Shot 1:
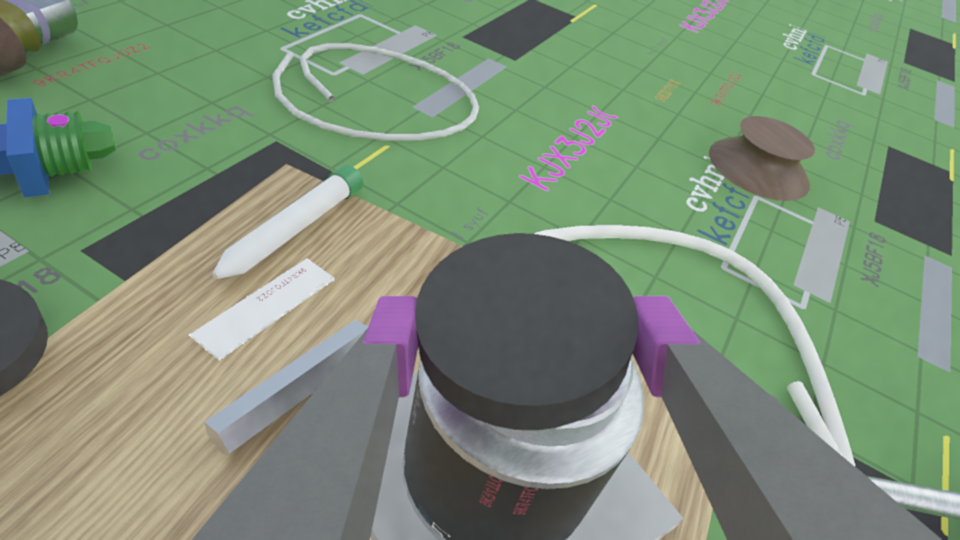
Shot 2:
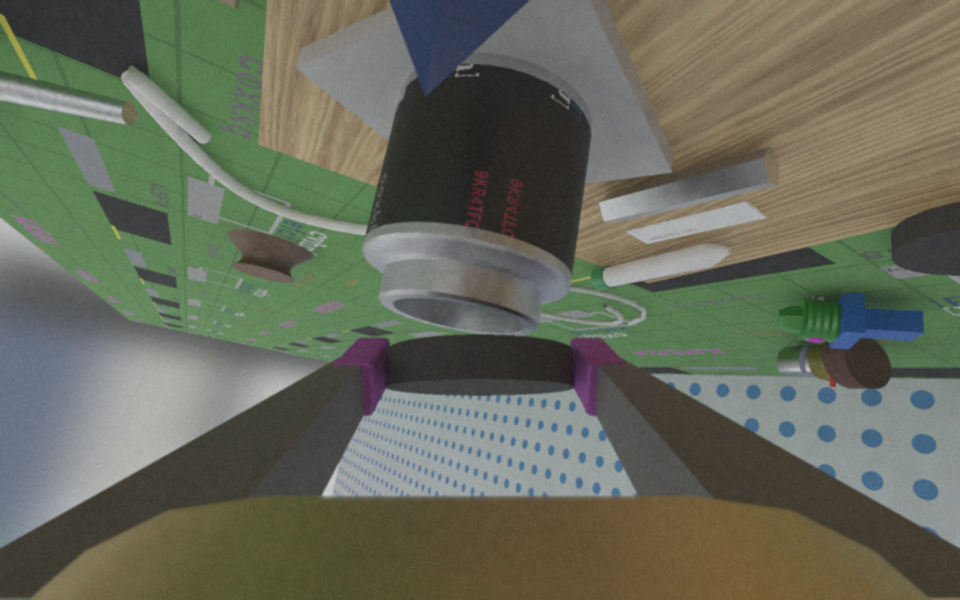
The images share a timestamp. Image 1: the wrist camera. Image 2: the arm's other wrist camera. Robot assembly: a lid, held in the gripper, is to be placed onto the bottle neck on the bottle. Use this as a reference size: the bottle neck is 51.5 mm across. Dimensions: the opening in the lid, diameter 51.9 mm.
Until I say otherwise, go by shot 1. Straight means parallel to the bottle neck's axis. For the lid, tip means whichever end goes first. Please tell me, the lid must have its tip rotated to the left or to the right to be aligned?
To the left.

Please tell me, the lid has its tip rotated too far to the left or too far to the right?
Too far to the right.

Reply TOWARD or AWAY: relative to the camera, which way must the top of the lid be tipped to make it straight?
AWAY

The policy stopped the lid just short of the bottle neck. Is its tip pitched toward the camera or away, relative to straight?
Its tip is pitched away from the camera.

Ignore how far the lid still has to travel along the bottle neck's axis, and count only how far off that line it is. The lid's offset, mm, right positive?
-6 mm

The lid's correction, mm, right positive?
6 mm

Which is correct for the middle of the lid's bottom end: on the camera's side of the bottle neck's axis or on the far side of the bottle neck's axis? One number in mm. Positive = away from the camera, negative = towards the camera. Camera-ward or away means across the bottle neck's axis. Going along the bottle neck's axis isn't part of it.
-9

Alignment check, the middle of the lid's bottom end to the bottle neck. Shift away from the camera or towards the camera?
Away
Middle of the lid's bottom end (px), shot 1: (523, 336)
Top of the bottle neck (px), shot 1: (545, 345)
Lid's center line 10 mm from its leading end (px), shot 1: (525, 311)
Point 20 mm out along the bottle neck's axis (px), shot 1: (564, 297)
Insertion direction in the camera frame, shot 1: [-0.17, 0.70, 0.69]
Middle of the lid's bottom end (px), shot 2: (479, 351)
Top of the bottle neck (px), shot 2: (457, 317)
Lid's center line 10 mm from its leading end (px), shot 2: (479, 385)
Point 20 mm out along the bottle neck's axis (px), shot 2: (445, 379)
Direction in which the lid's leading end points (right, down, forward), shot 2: [0.00, -0.97, 0.26]
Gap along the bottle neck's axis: 10 mm
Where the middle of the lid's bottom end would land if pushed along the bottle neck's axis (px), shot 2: (485, 318)
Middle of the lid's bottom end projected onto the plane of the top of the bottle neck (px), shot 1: (515, 360)

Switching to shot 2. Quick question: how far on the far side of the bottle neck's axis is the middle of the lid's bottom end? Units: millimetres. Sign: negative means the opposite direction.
-7

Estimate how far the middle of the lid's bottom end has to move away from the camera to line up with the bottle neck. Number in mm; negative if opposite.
7
